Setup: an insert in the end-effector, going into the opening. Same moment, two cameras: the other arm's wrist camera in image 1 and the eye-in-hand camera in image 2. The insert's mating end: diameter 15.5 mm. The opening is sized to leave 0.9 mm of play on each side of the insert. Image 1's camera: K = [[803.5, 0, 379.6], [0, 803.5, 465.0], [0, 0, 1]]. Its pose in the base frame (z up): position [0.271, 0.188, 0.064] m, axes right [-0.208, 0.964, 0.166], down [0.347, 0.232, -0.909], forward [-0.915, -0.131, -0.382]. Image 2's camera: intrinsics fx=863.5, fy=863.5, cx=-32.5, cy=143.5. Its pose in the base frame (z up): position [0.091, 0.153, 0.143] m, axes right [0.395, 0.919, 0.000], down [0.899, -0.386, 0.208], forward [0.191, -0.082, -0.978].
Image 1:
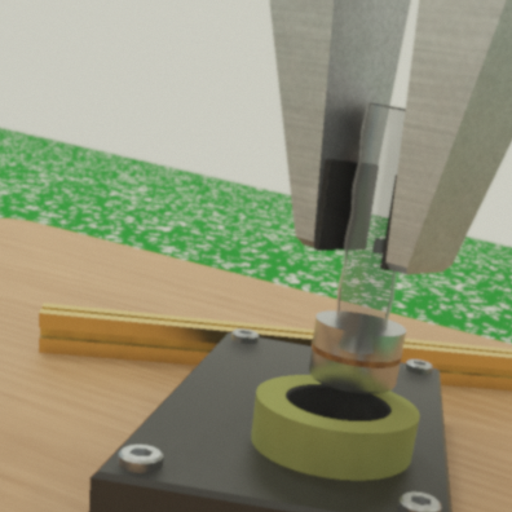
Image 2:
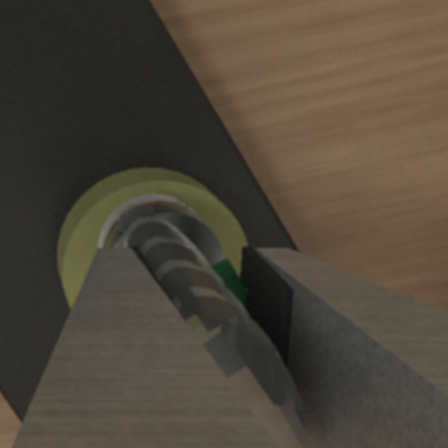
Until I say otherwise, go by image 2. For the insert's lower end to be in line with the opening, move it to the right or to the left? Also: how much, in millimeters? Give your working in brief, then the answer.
Tip at [151, 244], opening at [156, 271]
Gap along the axis ≈ 2.8 mm
Pushed straight in, it lands at [147, 238]
Its miss has a component of 10.7 px to the left
Scale that way ≈ 6.74 px/mm
Offset = 10.7 / 6.74 = 1.6 mm
Answer: Right, 1.6 mm

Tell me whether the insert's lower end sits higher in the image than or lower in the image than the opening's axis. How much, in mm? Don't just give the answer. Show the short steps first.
Tip at [151, 244], opening at [156, 271]
Gap along the axis ≈ 2.8 mm
Pushed straight in, it lands at [147, 238]
Its miss has a component of 33.1 px toward the top of the picture
Scale that way ≈ 6.42 px/mm
Offset = 33.1 / 6.42 = 5.2 mm
Answer: Higher, 5.2 mm

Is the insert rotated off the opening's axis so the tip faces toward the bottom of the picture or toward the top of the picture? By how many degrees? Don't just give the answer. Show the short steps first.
Tip at [151, 244]
30 mm back along its center line: [207, 331]
If it were straight, that would be at [207, 331]
The difference has a component of 0.0 px toward the bottom of the picture
At about 8.44 px/mm, that's 0.0 / 8.44 = 0.0 mm
Its back end leans asin(0.0 / 30) = 0° that way
Answer: 0°
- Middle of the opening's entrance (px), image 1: [338, 401]
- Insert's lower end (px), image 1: [352, 379]
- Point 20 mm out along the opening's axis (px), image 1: [357, 284]
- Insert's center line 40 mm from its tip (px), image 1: [391, 134]
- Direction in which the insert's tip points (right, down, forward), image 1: [-0.17, 0.91, 0.38]
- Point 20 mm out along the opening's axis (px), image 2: [190, 327]
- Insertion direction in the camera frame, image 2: [0.00, -0.21, 0.98]
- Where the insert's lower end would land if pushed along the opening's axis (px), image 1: [349, 394]

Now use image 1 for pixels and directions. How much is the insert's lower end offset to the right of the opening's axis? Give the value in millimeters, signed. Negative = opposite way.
1.7
